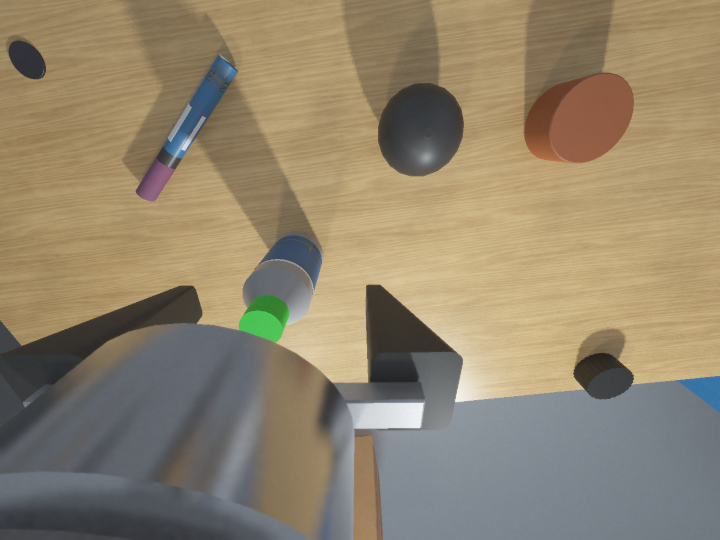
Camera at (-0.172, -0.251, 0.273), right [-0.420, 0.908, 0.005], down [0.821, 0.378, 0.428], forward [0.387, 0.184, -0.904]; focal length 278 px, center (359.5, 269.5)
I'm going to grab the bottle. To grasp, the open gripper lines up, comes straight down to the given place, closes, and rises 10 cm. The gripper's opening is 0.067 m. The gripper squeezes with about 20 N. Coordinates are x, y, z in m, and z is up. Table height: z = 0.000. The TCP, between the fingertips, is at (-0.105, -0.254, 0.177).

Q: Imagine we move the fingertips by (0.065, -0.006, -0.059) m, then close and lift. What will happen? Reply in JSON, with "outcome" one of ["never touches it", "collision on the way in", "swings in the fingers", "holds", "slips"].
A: {"outcome": "holds"}

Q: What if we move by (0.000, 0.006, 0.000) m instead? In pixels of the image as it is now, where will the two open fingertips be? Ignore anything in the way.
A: (214, 306) and (379, 305)

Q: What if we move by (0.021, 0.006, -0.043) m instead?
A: (241, 294) and (357, 293)

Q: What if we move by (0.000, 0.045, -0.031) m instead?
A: (314, 300) and (440, 299)

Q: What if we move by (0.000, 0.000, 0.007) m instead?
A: (189, 311) and (366, 310)
